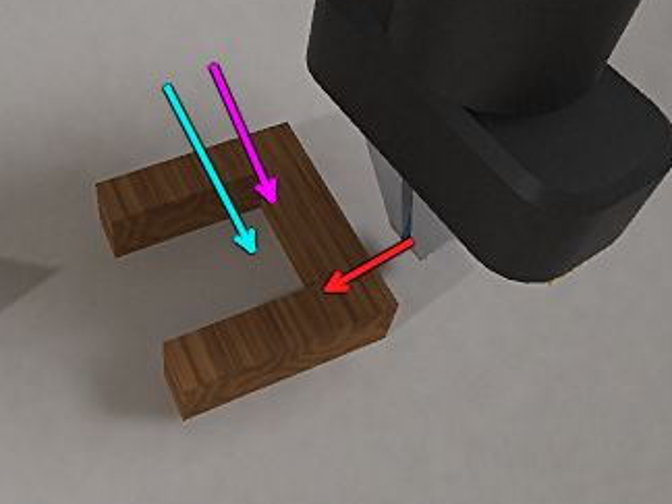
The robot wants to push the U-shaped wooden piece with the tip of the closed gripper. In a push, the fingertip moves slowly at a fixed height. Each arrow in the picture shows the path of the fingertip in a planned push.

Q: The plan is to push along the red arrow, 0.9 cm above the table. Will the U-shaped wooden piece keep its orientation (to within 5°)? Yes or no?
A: No
